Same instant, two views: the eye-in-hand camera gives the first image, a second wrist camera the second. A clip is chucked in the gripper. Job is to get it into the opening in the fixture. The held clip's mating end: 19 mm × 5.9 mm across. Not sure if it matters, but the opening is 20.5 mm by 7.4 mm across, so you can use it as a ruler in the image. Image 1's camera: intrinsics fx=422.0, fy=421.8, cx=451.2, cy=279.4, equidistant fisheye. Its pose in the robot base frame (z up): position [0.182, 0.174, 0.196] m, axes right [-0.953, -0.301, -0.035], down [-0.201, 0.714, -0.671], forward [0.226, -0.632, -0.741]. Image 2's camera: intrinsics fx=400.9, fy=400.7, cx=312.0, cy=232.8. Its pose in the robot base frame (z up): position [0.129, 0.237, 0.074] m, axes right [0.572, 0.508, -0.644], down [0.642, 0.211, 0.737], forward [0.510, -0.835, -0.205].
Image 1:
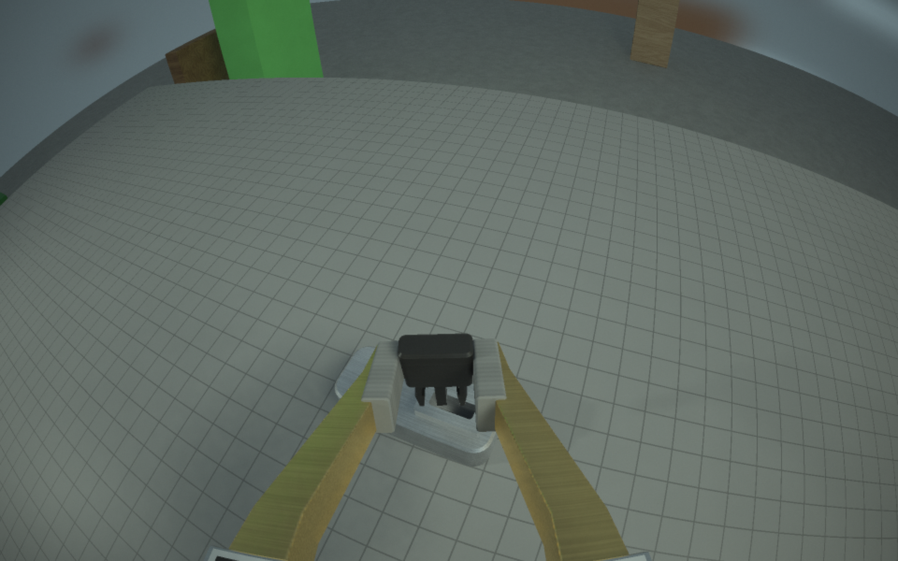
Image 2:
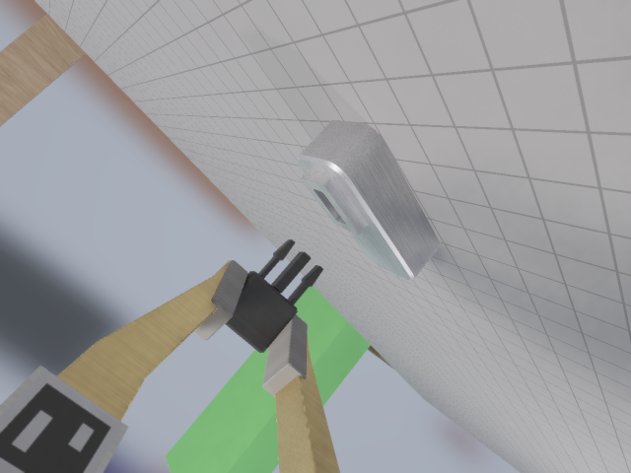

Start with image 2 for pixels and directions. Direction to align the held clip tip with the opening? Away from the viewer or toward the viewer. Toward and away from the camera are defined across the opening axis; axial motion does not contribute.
away

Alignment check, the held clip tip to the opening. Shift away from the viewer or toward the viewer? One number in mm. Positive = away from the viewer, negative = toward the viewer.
6.9

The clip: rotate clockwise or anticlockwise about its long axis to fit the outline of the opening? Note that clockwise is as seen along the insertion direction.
clockwise

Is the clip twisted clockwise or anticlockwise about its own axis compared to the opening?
anticlockwise
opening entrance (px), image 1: [452, 405]
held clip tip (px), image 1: [442, 399]
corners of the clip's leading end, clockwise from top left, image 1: [420, 392], [464, 391], [464, 405], [419, 406]
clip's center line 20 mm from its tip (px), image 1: [438, 373]
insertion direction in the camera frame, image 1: [0.03, 0.67, 0.74]
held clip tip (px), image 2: [306, 254]
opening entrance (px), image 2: [330, 207]
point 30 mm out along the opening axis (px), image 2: [282, 261]
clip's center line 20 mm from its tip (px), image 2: [271, 294]
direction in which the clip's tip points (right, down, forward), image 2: [0.64, -0.74, 0.21]
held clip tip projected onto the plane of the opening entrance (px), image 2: [342, 211]
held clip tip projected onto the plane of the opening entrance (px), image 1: [445, 421]
